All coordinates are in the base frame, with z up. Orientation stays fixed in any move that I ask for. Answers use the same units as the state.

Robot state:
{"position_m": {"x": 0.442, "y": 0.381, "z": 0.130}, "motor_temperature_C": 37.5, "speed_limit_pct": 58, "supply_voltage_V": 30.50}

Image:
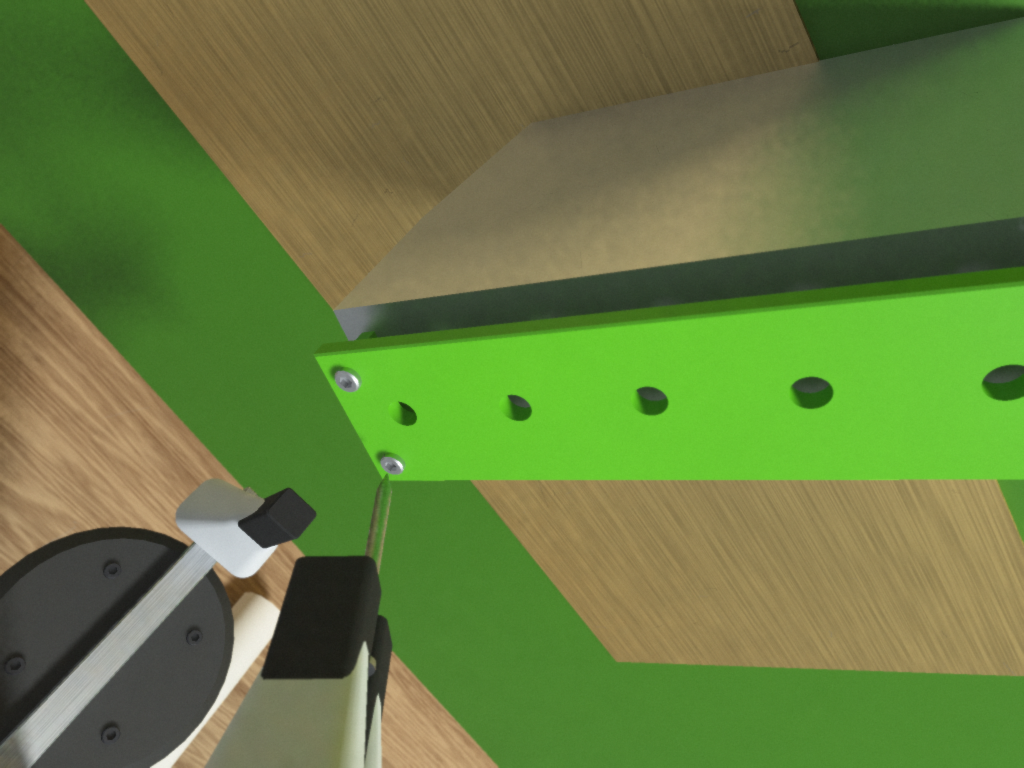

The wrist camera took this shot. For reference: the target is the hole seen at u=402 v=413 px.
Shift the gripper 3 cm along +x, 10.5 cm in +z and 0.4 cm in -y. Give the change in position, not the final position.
{"x": 0.030, "y": -0.004, "z": 0.105}
